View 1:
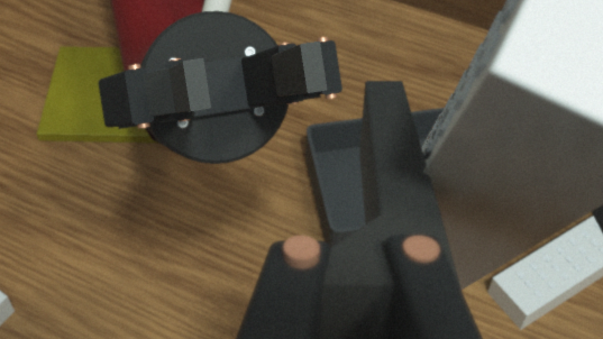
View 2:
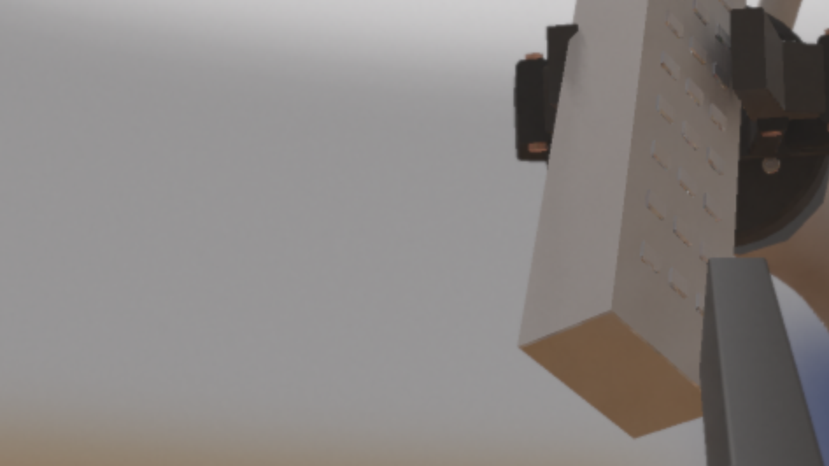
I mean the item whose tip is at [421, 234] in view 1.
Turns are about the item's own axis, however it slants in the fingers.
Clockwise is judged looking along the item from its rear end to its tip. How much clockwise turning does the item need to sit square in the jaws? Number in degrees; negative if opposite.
-28
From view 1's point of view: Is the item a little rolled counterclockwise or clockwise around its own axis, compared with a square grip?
clockwise
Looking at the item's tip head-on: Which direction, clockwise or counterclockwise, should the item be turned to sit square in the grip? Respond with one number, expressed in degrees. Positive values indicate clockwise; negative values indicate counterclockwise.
28
